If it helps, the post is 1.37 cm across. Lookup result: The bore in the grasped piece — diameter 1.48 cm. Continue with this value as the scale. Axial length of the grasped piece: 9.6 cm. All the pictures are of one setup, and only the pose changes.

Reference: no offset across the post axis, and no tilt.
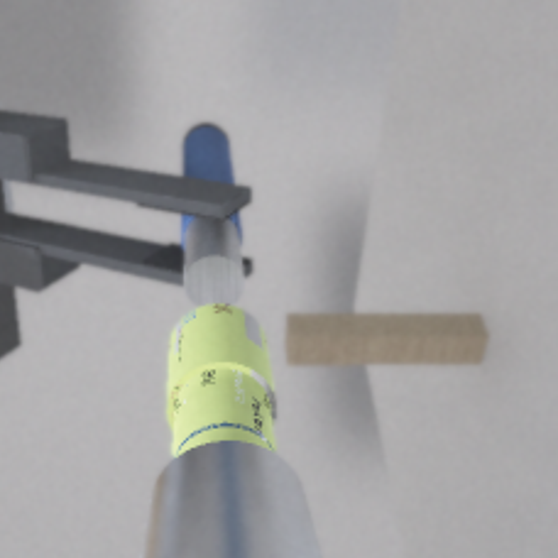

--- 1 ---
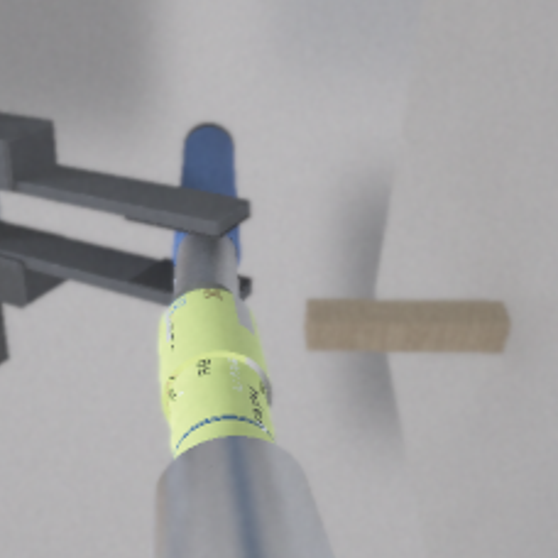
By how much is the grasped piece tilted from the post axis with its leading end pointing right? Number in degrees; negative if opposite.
-5
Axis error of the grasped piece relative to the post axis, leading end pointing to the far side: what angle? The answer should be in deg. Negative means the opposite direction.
-2
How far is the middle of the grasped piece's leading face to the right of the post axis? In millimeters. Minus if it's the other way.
0.5
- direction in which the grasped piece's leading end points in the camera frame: [-0.06, -0.37, 0.93]
